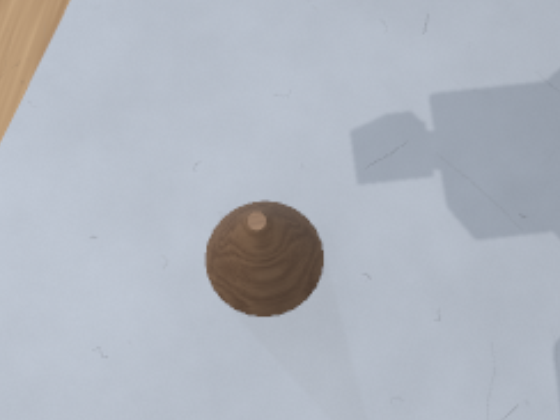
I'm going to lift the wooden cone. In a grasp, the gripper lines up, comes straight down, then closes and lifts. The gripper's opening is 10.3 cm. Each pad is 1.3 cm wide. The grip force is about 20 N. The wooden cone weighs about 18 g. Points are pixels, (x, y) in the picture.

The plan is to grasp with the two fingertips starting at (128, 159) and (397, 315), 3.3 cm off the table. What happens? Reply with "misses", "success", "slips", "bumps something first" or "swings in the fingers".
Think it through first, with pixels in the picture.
Way in: clear.
The fingers overlap it by 1.9 cm from their tips.
Width at the pads: 1.9 cm
Once gripped, the pads press on it about 20° from head-on.
Weight: about 18 g
Center of mass: (262, 248), 0.0 cm horizontally from the middle of where it's gripped
The pads can hold that.
Answer: success
